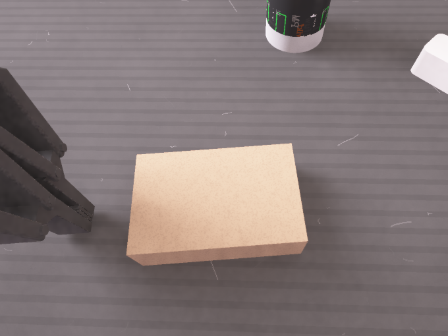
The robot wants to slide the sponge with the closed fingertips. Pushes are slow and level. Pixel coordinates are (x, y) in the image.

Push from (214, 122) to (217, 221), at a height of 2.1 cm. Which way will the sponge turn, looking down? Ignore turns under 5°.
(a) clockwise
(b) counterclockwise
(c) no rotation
c
